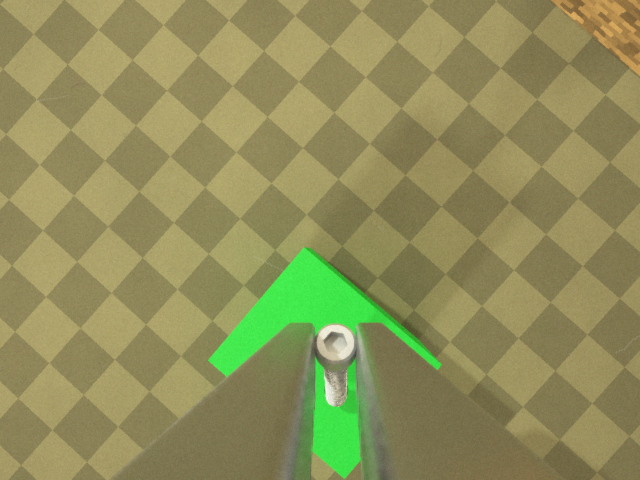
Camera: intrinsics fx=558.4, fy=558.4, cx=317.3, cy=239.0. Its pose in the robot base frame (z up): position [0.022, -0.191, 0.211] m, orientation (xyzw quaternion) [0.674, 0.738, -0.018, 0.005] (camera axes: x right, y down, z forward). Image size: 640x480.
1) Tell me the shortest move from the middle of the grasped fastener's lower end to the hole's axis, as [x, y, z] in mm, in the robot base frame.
[-1.0, 0.0, 0.0]

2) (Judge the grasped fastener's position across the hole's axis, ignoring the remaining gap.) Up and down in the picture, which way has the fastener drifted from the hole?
Down

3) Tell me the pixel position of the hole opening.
(336, 389)

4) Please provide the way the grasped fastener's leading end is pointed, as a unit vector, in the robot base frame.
[0.48, 0.05, -0.87]

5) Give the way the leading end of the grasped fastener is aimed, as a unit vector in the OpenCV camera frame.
[0.03, 0.50, 0.86]

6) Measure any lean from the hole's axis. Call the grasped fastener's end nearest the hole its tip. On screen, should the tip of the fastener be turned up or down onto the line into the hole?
up

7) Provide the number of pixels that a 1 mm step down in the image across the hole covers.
3.4

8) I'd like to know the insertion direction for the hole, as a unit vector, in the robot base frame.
[0.00, 0.00, -1.00]

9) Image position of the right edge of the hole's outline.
(348, 390)

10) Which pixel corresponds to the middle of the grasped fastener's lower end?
(336, 396)

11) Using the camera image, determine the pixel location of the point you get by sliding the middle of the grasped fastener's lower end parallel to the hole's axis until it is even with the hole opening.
(336, 393)

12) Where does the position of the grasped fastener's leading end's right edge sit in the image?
(346, 396)

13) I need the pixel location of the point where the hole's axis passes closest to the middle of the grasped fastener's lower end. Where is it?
(336, 393)

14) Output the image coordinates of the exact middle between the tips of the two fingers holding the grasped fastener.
(335, 356)

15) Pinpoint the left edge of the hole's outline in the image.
(324, 389)

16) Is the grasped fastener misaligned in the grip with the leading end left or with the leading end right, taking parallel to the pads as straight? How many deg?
0°
